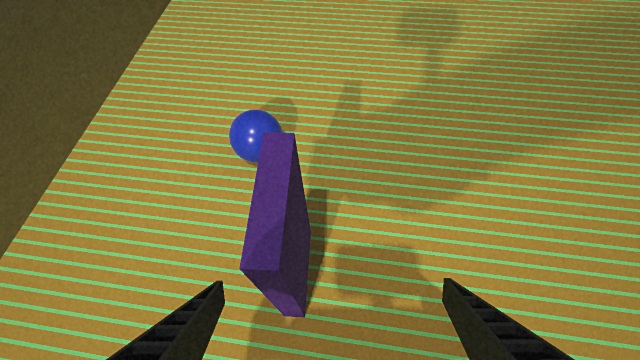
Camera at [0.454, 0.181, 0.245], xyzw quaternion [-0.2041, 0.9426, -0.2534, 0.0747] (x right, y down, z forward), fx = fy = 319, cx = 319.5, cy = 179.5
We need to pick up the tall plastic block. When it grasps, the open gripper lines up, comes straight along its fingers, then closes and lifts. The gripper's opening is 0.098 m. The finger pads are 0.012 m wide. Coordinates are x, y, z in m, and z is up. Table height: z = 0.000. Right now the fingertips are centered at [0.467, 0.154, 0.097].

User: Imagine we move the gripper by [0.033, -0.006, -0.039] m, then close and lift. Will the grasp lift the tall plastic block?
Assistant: Yes

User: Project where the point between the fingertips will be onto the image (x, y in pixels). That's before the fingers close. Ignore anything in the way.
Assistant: [285, 270]

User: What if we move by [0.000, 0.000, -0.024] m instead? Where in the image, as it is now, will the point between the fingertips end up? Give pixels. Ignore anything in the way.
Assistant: [332, 300]

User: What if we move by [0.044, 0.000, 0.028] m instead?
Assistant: [232, 229]

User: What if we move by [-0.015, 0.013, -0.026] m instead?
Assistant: [350, 339]
